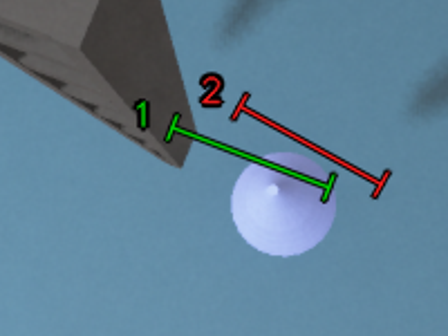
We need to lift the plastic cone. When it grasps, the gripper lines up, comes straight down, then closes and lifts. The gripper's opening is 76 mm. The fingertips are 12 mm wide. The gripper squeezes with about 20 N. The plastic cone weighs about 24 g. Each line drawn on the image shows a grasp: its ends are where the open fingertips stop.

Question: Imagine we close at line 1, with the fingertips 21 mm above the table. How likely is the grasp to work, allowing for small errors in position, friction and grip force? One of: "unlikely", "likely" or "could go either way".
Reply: unlikely
